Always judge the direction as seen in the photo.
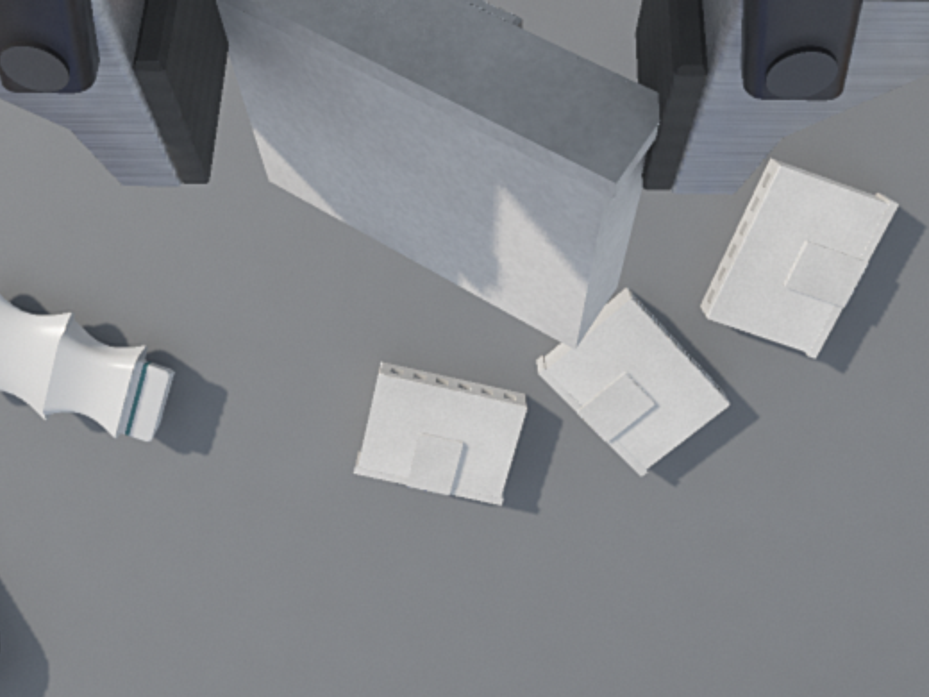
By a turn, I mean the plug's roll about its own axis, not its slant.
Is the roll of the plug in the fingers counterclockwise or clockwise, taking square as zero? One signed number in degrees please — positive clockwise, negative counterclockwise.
+31
